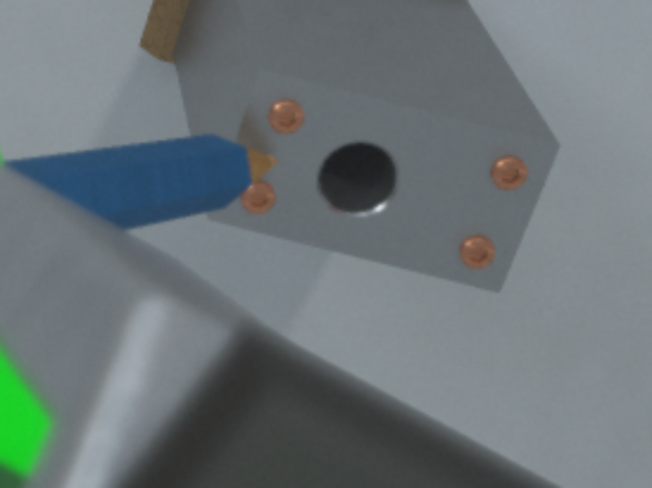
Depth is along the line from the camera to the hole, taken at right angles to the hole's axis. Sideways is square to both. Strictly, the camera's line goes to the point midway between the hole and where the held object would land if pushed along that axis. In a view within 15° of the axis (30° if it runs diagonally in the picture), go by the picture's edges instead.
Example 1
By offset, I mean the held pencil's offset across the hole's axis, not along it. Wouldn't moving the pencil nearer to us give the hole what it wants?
No

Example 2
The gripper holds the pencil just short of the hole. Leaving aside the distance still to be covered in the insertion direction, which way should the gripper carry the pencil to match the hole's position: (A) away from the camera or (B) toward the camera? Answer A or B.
A

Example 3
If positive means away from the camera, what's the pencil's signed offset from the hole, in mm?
-7 mm

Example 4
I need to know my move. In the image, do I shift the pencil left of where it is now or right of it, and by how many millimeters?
Right of it, 10 mm

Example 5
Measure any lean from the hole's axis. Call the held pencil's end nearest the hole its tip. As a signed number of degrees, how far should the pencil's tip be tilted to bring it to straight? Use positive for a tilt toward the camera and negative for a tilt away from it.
+27°

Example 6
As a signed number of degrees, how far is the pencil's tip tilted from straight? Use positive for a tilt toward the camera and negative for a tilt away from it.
-27°

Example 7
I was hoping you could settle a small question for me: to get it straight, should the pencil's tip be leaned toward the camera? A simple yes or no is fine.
Yes

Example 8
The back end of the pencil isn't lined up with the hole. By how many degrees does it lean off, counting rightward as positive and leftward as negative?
-18°
